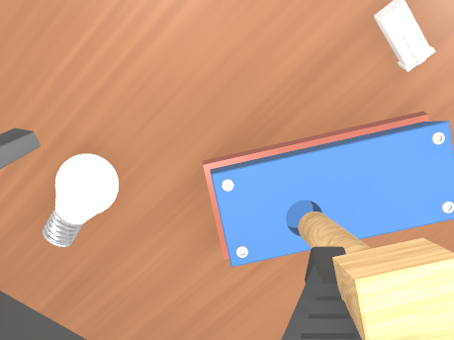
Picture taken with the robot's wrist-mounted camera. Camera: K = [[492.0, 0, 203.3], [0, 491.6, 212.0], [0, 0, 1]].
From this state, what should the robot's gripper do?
It's lined up and straight, so slide it straight in.

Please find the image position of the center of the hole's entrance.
(304, 218)

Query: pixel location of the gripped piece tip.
(314, 227)

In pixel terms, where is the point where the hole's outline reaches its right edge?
(323, 218)

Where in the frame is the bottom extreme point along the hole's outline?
(303, 236)

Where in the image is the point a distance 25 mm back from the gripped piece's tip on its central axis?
(332, 243)

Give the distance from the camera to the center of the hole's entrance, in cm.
19.6 cm

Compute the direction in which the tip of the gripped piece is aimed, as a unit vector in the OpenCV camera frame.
[0.00, -0.17, 0.99]

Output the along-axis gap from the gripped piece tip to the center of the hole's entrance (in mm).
16.9 mm

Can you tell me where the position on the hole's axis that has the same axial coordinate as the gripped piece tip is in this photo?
(314, 226)

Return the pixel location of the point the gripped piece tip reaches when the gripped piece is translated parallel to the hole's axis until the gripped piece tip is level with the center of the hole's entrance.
(304, 218)
